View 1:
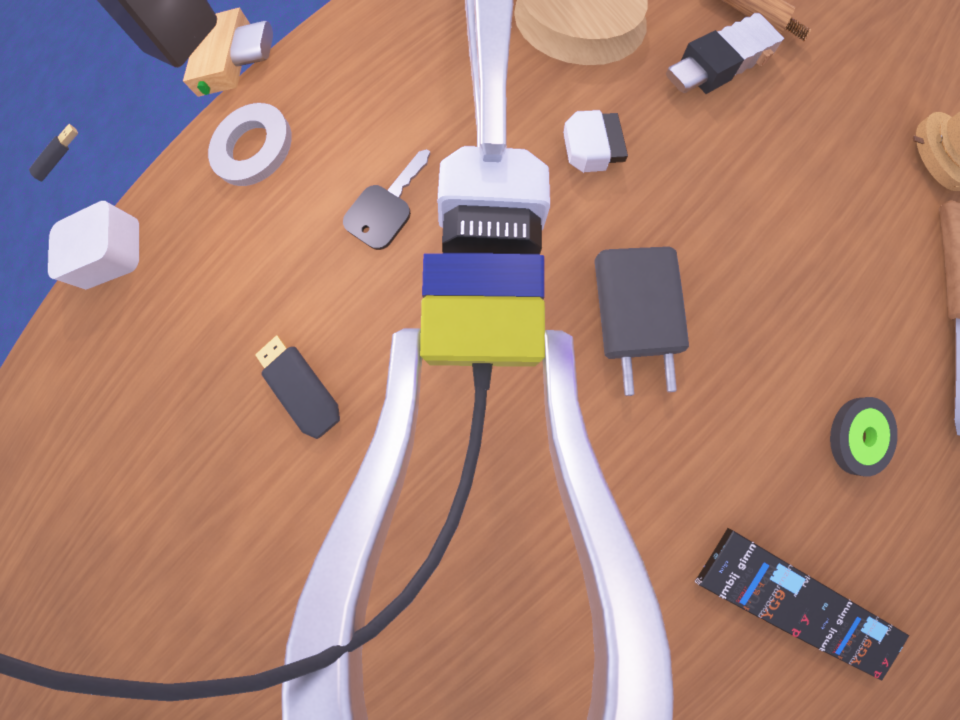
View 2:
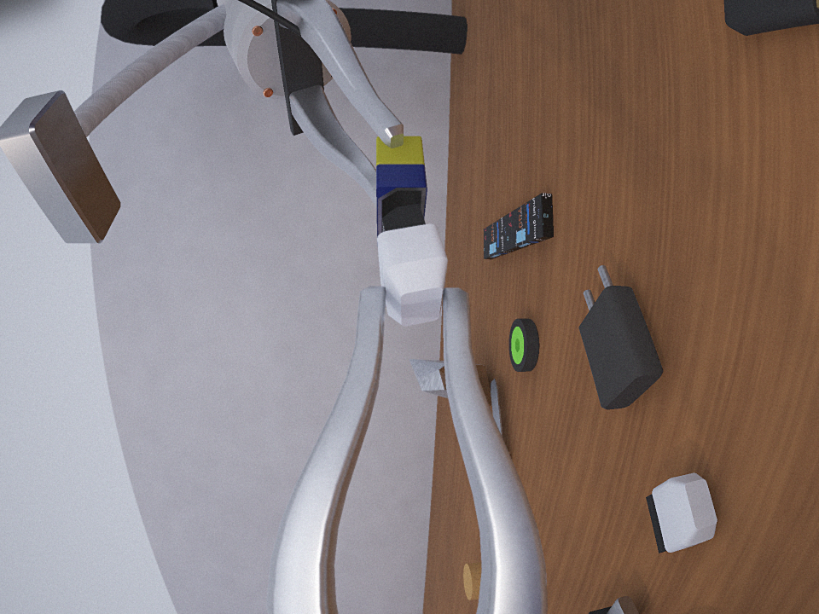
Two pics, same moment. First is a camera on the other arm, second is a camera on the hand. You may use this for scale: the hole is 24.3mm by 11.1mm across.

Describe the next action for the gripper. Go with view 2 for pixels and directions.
Swing the held component's rear end 10 deg left, pivoting on its leading end. Turn it 2 deg clockwise, as seen from its rear end. Shift the held component 1.9 mm closer to the camera. Then push it straight in.

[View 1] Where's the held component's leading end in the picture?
x=491, y=248

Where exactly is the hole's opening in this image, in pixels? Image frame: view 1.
x=483, y=262

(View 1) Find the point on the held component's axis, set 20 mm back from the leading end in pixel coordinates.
x=493, y=179

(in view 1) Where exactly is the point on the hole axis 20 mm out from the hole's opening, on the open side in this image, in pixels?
x=484, y=185

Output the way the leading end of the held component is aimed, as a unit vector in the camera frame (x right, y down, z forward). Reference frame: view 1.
[-0.03, 0.96, -0.27]

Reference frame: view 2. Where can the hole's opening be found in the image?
x=400, y=219

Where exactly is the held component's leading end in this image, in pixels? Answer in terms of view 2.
x=400, y=232

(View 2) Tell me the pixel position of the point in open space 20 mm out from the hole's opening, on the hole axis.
x=403, y=274

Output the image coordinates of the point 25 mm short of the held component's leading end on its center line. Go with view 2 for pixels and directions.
x=420, y=304

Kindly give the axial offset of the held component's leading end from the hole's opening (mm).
3.5 mm

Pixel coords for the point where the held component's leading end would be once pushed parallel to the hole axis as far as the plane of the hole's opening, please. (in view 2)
x=400, y=224

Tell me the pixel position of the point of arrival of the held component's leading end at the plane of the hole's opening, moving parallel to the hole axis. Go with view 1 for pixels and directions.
x=491, y=262

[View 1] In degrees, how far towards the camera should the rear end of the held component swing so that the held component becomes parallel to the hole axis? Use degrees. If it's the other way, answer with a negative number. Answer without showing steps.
10
